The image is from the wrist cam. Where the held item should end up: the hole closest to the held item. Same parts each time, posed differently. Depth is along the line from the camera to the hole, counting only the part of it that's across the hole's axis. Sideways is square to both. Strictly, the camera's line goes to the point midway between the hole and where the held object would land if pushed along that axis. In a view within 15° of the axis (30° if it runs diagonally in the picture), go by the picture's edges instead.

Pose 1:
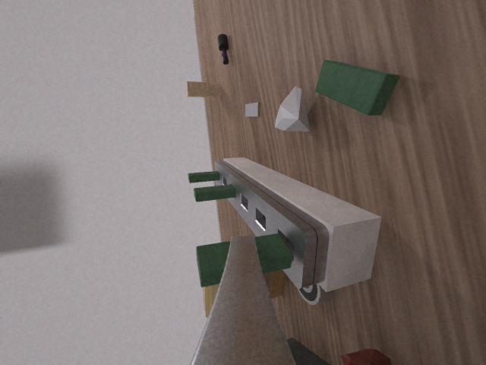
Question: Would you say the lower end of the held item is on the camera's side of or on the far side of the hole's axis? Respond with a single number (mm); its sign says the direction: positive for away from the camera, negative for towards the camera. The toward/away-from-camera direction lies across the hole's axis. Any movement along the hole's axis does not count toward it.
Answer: -4
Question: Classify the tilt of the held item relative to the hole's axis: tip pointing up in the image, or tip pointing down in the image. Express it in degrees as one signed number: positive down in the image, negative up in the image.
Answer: 1
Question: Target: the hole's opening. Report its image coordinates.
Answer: (284, 244)
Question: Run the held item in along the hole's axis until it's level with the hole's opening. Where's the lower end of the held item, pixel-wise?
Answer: (288, 248)
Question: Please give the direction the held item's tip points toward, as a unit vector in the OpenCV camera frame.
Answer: [0.95, -0.07, 0.30]

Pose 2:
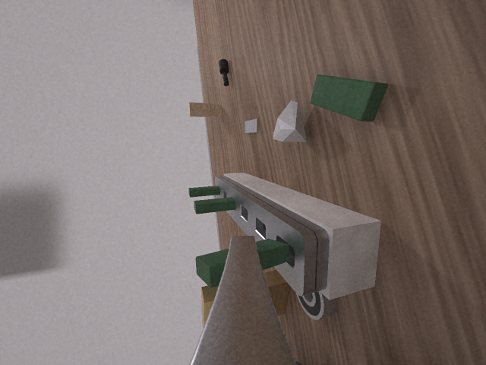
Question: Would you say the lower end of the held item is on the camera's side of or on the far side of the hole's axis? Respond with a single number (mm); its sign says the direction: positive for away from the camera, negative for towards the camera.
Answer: 2
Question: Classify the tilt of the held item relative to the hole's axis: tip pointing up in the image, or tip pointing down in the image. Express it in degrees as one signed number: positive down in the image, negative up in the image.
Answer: -4
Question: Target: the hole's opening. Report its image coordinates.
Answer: (284, 250)
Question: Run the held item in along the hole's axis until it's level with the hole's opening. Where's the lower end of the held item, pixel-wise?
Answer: (282, 248)
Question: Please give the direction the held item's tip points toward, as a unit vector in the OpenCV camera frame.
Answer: [0.85, -0.06, 0.53]

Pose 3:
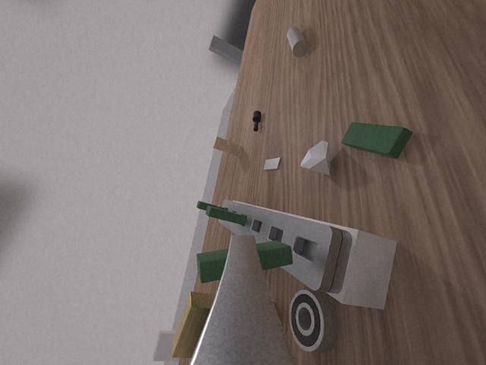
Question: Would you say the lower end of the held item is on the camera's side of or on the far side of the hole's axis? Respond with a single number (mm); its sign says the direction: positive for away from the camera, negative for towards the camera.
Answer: -3
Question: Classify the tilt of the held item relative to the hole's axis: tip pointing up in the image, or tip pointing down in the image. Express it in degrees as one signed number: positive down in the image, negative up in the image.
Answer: -20
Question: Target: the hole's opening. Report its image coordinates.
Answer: (304, 248)
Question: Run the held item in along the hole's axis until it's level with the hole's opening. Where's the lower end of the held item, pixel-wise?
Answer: (306, 256)
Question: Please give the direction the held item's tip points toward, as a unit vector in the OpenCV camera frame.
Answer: [0.95, -0.07, 0.30]

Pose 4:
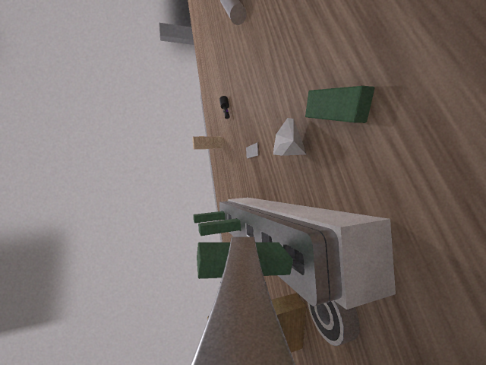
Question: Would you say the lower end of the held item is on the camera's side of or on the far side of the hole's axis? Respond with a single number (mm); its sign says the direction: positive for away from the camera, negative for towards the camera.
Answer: 3
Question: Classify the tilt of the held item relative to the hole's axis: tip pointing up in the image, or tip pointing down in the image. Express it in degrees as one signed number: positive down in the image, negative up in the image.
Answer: 9
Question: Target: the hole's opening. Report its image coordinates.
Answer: (292, 258)
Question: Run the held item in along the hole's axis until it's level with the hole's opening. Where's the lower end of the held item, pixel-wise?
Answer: (290, 256)
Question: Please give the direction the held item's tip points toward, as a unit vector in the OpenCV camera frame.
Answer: [0.96, 0.08, 0.27]

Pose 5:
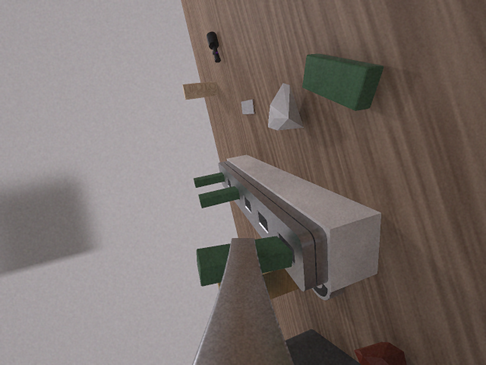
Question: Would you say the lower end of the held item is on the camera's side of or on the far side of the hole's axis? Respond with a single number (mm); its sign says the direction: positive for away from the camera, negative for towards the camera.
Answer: -6
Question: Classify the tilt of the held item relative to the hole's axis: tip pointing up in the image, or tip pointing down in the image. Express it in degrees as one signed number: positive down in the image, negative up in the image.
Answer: 6
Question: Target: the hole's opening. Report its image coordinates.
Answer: (285, 247)
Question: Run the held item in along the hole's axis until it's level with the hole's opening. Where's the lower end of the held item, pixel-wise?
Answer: (289, 248)
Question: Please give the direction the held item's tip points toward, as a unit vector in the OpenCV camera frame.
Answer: [0.95, -0.07, 0.30]

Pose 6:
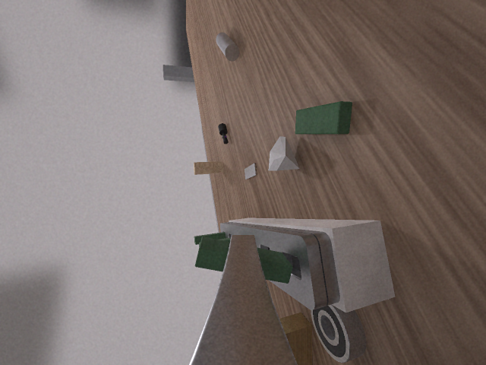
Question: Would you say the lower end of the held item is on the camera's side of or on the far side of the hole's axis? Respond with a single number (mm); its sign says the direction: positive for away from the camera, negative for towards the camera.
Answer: -2
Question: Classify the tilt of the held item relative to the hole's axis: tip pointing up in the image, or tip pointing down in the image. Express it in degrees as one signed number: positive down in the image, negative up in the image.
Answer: 20
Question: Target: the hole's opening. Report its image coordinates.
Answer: (290, 264)
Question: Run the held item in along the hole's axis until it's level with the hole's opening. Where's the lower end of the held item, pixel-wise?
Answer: (292, 265)
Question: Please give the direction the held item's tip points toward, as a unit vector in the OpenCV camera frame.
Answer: [0.96, 0.23, 0.13]

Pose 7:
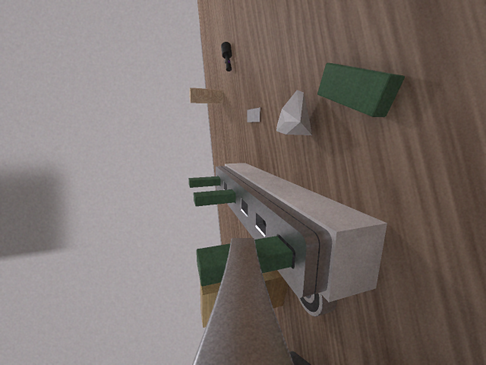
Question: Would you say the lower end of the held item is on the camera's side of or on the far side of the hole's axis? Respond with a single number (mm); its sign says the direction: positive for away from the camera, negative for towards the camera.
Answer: 0
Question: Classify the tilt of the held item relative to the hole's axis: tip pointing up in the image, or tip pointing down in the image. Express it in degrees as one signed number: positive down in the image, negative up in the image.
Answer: 0
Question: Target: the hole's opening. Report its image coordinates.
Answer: (284, 250)
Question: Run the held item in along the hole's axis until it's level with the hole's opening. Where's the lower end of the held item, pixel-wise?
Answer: (284, 250)
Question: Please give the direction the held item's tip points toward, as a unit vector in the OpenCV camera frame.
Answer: [0.95, -0.07, 0.30]

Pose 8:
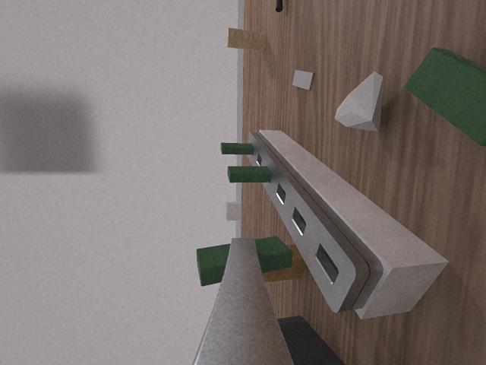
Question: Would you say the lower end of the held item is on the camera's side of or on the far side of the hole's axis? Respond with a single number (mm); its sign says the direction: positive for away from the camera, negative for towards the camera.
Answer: 4
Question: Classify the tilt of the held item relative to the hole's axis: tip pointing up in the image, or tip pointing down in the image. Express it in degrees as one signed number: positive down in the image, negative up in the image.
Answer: -5
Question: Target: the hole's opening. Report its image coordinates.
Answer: (325, 262)
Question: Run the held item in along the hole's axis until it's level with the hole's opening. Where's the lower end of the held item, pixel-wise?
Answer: (318, 247)
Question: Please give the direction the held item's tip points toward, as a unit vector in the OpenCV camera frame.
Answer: [0.95, -0.07, 0.30]
